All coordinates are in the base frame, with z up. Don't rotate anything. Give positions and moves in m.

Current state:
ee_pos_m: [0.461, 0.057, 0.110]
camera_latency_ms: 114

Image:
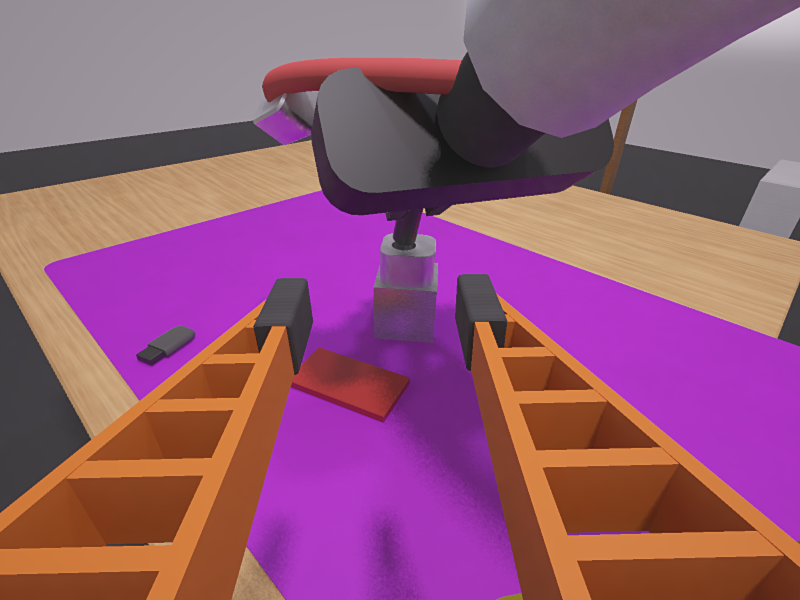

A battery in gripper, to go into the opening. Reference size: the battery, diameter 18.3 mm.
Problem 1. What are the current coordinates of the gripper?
[0.461, 0.057, 0.110]
